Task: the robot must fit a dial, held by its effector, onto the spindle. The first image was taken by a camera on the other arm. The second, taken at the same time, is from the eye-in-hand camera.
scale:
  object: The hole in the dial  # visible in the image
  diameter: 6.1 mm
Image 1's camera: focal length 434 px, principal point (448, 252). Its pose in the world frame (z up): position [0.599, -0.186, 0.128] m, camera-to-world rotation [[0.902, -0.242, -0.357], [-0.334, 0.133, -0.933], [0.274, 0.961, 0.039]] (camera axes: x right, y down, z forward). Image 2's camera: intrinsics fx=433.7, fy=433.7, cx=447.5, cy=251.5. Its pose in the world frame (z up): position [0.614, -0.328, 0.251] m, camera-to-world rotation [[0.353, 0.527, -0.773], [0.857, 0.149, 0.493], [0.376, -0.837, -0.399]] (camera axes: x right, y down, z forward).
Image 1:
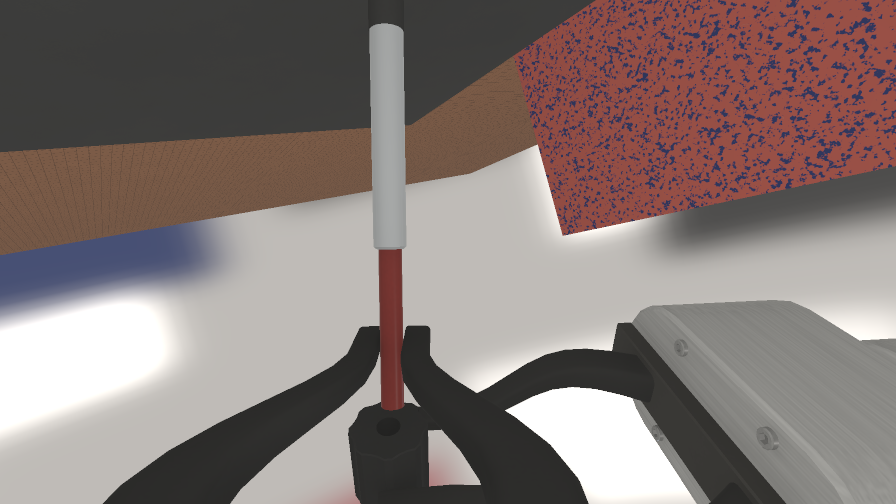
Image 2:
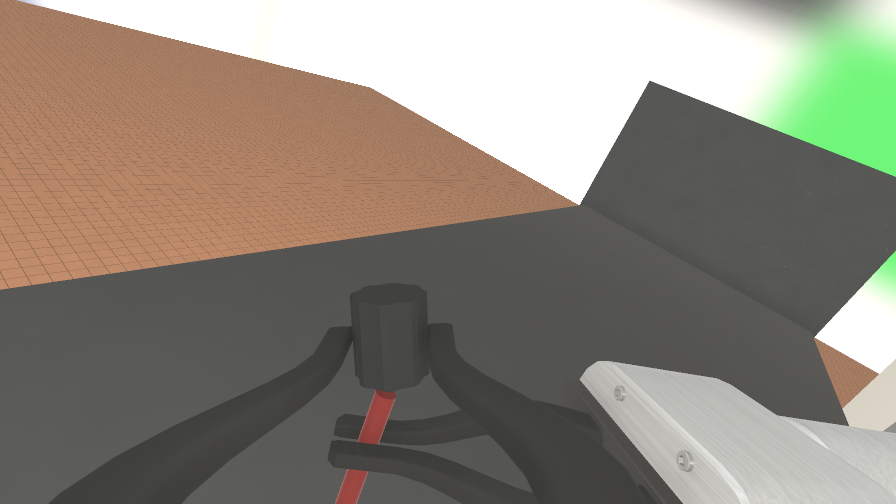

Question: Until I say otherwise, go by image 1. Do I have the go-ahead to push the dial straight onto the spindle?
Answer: Not yet. Tilt the dial's tail end 2° left and 21° to the near side, pivoting on its leading end. Shift the dial 1 mm right. Then push it straight on.
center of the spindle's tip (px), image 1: (392, 405)
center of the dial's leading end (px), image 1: (388, 426)
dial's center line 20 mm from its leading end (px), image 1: (392, 481)
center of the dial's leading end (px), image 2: (392, 373)
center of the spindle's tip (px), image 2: (386, 393)
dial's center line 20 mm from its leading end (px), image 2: (389, 303)
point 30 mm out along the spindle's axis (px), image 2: (422, 291)
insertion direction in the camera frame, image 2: [-0.34, 0.93, 0.15]
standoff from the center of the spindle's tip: 5 mm
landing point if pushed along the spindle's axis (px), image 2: (386, 391)
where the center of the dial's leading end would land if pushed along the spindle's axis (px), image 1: (388, 405)
